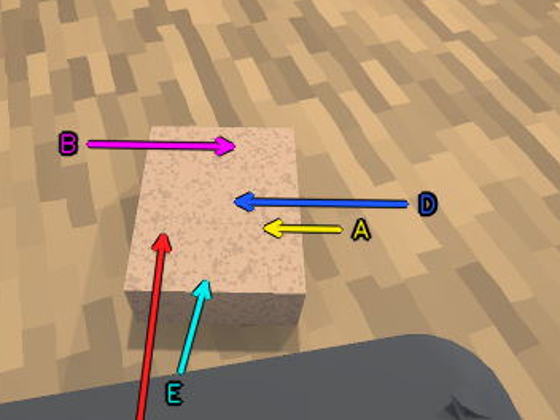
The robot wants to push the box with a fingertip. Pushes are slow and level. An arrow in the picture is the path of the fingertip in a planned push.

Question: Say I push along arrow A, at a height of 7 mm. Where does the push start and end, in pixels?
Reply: From (339, 229) to (266, 228)

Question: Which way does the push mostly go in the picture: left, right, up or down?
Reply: left

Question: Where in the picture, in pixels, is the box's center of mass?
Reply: (219, 219)

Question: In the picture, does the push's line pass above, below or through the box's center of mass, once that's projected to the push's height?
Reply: Through it

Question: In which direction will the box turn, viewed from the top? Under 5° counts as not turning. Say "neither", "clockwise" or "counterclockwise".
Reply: neither
